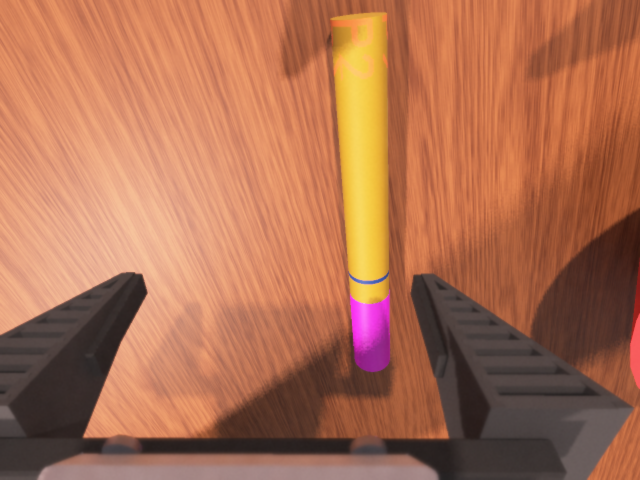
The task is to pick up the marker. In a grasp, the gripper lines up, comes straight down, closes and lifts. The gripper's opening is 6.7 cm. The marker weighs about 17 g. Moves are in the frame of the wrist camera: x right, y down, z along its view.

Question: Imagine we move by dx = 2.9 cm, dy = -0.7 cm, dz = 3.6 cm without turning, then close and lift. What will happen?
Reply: The fingers miss it, and close on air.
